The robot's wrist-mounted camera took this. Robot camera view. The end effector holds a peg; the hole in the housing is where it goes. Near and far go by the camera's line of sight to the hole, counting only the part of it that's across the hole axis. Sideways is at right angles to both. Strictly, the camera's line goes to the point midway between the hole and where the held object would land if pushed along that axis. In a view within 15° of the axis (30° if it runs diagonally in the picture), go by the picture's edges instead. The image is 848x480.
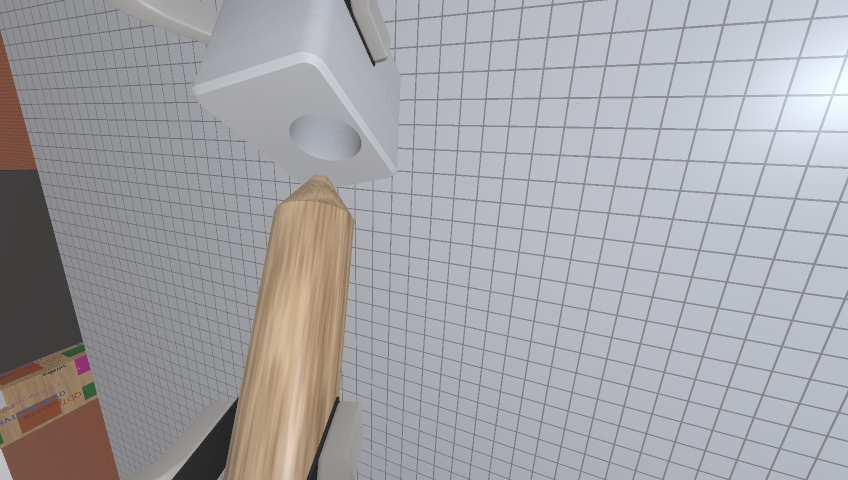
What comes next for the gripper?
It's lined up and straight, so push it straight in.
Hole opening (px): x=326, y=139
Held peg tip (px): x=321, y=179
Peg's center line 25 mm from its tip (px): x=311, y=248
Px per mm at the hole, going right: 3.0
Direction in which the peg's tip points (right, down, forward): [0.00, -0.93, 0.36]
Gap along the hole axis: 17 mm
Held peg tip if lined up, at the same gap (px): x=320, y=179
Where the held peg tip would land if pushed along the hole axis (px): x=326, y=139
